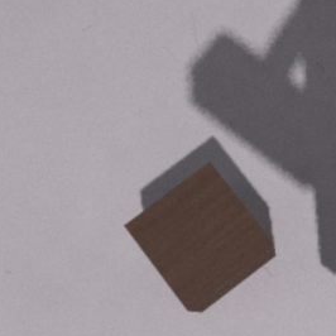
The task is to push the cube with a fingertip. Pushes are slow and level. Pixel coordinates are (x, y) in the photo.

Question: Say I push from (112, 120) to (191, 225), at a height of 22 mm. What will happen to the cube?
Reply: It slides along with almost no turn.
